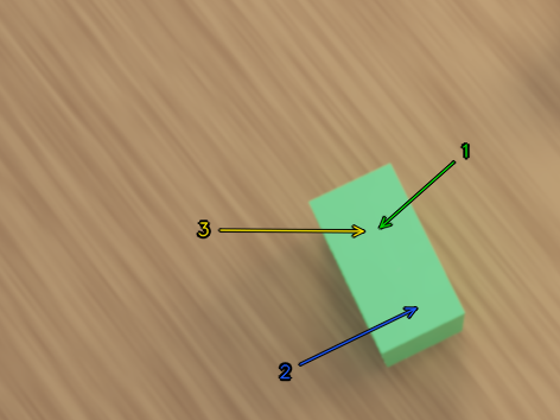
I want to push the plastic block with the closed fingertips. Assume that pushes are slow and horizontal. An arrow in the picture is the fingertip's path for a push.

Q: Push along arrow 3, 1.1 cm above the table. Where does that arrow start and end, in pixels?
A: From (220, 230) to (363, 231)

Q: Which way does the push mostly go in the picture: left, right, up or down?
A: right

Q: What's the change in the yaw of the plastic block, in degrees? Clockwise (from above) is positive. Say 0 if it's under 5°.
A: 36
